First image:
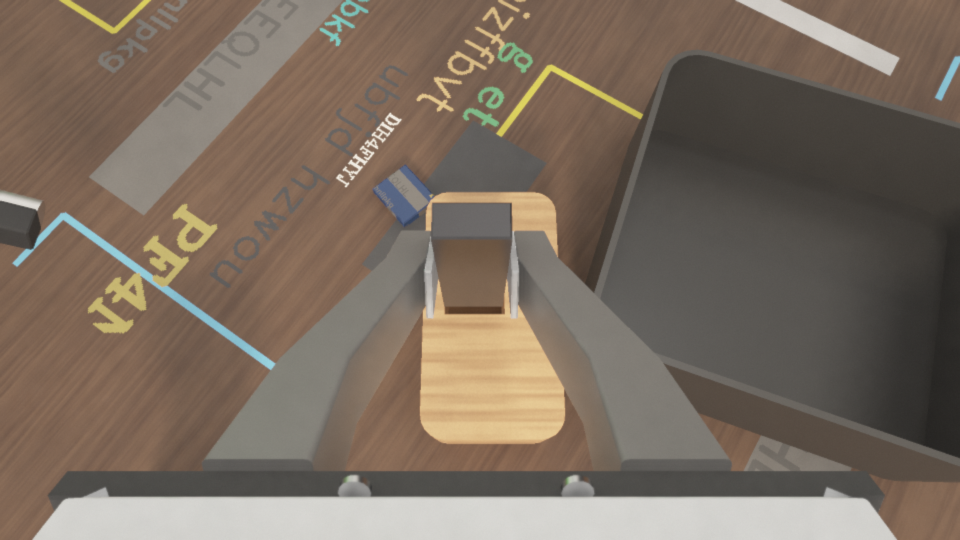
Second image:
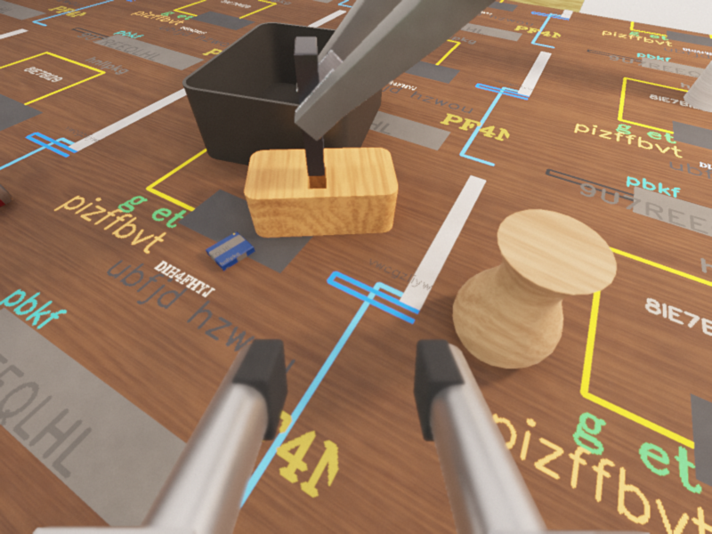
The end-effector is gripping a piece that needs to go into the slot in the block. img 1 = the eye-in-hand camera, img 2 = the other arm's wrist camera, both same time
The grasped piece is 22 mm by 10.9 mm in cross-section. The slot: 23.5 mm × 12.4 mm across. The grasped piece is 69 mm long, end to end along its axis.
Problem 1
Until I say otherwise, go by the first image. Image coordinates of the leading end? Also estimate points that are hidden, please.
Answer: [473, 293]
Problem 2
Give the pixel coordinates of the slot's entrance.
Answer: [474, 299]
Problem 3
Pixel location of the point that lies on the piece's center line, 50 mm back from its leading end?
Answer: [472, 245]
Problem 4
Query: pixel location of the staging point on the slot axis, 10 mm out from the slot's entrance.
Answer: [474, 291]
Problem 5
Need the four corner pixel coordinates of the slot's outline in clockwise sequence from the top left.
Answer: [444, 283], [504, 283], [504, 314], [444, 314]
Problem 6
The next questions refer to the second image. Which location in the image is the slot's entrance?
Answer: [317, 177]
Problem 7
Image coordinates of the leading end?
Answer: [316, 166]
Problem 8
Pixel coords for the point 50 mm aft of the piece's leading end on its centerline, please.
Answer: [309, 85]
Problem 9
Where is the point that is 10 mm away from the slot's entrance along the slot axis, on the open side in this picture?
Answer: [315, 164]
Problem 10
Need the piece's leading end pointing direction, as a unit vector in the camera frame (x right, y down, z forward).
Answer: [-0.02, 0.62, 0.78]
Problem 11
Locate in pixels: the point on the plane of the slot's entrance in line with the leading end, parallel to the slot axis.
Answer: [317, 177]
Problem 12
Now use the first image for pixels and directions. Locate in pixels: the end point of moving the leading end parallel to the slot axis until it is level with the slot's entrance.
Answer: [473, 299]
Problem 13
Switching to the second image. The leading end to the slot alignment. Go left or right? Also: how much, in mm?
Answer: 0 mm
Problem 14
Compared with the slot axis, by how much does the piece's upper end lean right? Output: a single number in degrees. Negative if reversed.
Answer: 0
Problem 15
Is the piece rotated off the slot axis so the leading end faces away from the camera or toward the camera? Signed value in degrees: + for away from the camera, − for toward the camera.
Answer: 0
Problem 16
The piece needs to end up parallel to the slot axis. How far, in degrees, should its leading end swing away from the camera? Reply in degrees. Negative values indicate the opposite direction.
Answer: 0
